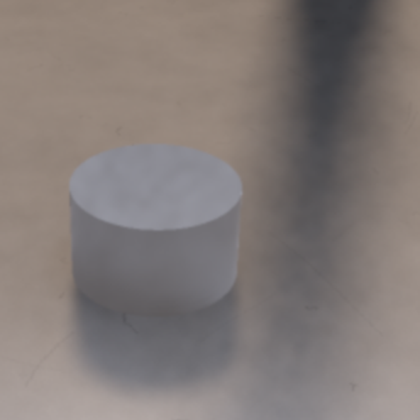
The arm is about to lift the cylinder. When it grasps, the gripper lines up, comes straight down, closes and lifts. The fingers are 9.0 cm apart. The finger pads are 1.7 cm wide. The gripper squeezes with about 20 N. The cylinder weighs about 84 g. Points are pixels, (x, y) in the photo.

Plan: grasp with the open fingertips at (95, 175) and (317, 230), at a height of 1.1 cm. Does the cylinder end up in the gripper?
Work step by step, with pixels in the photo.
Way in: clear.
The fingers overlap it by 2.3 cm from their tips.
They only catch its edge, so the first finger pushes it aside.
Answer: No.
